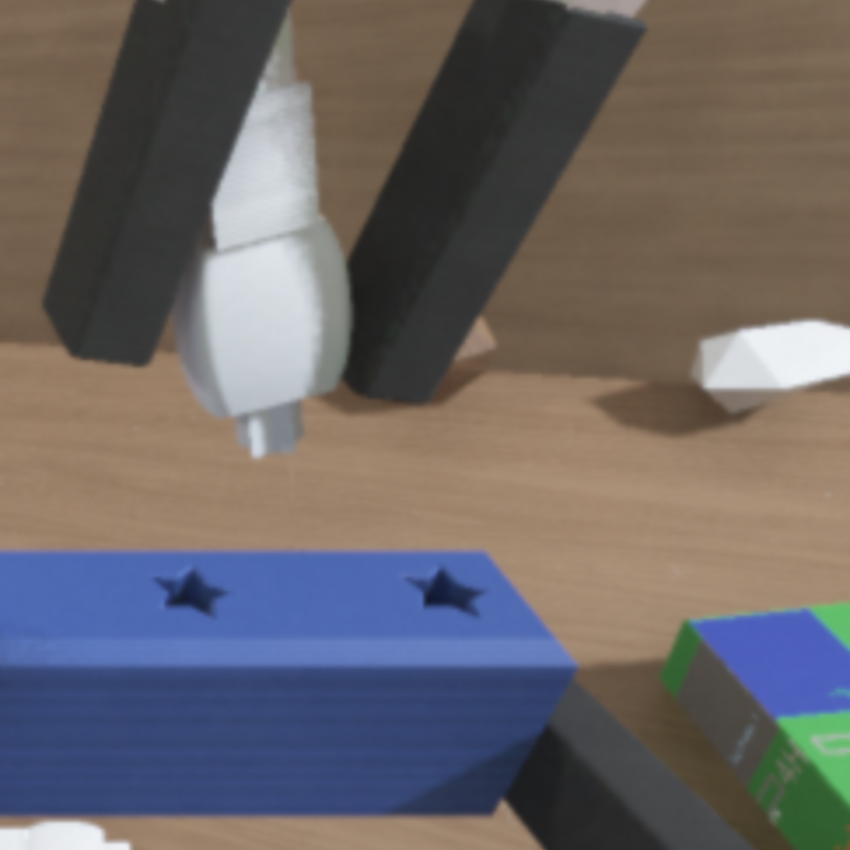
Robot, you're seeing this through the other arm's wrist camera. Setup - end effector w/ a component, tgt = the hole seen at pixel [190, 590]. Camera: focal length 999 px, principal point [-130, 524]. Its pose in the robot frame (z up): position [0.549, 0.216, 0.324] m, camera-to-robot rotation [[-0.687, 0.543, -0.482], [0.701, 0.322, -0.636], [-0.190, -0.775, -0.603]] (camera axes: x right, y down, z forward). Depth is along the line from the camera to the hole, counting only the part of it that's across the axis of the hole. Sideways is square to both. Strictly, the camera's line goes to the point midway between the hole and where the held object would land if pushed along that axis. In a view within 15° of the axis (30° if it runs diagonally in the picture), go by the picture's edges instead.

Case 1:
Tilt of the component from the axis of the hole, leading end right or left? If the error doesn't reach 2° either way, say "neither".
right

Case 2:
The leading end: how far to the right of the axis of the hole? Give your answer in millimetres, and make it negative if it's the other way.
4.5

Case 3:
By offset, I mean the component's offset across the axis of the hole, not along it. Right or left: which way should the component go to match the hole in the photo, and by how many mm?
Left, 4.5 mm

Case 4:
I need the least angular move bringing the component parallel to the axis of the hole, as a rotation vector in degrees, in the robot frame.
[-18, -2, -3]

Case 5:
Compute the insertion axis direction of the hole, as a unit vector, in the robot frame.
[0.15, -0.11, -0.98]

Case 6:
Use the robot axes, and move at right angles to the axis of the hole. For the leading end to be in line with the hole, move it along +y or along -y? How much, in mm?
1.8 mm +y

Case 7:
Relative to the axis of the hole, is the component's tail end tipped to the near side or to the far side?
far side

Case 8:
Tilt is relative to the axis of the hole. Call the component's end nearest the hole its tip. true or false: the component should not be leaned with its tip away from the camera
false

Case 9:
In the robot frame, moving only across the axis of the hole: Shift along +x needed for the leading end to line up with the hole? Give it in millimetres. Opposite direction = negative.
17.0

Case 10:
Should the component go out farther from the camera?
No

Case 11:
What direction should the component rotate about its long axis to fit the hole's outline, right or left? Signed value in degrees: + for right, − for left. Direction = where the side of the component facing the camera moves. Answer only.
-4
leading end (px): [271, 445]
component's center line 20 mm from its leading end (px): [255, 274]
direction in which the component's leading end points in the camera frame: [0.25, 0.88, 0.40]
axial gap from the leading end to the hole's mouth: 10.3 mm
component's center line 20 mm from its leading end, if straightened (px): [317, 279]
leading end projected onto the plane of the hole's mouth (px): [251, 518]
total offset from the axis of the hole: 17.3 mm
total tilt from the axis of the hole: 18°
